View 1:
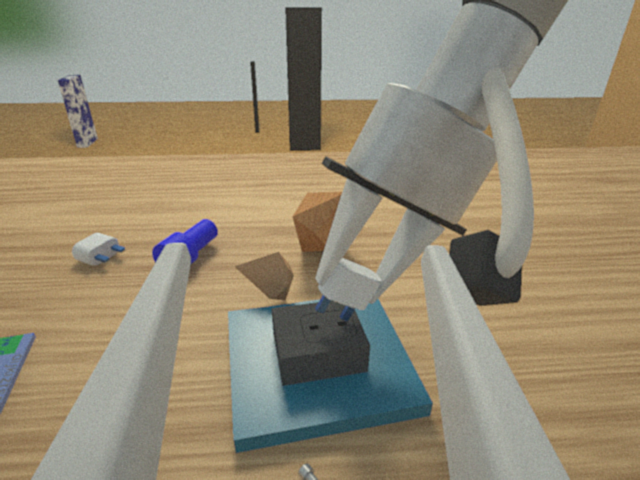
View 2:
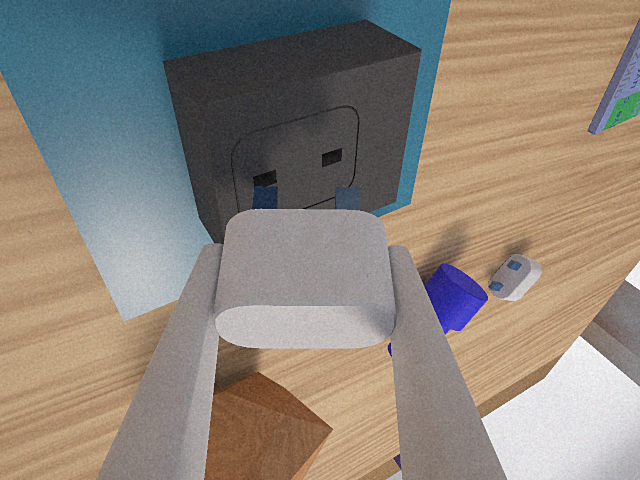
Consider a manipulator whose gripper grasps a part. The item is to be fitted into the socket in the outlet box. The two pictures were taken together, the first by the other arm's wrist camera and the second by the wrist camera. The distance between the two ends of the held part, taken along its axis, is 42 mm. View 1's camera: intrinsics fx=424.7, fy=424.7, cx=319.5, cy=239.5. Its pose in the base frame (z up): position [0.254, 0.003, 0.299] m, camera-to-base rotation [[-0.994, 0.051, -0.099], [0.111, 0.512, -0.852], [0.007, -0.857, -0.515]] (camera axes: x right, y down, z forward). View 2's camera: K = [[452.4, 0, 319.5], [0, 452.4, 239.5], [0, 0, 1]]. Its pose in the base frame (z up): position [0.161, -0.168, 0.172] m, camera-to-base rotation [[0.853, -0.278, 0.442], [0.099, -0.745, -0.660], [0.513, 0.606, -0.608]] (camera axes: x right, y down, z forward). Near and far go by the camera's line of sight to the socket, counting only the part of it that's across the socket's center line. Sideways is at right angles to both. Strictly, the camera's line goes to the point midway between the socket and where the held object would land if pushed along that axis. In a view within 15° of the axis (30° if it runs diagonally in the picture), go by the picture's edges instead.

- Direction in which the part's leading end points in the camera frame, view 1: [-0.46, 0.85, 0.24]
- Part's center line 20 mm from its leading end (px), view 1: (344, 293)
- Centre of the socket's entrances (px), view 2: (299, 168)
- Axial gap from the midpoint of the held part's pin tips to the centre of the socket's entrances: 8.7 mm
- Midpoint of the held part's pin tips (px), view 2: (306, 190)
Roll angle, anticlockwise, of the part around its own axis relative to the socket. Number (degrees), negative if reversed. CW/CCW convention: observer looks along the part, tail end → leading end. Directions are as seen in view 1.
1
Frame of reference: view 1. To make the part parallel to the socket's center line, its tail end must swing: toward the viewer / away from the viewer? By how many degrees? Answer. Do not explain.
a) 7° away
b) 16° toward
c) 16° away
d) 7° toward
b
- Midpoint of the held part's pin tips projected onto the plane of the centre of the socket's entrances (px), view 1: (331, 324)
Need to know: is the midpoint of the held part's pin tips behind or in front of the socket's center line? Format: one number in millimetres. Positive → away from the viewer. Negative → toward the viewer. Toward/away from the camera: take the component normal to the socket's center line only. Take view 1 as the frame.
1.7
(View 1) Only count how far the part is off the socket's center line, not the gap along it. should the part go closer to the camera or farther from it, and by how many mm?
closer to the camera, 1.7 mm
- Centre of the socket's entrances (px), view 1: (328, 325)
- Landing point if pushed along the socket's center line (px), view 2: (291, 174)
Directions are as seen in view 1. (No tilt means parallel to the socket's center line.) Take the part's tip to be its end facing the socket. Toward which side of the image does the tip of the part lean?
Left
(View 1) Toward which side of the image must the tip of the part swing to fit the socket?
Right
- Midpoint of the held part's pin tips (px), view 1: (331, 315)
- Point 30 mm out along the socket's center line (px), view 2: (358, 230)
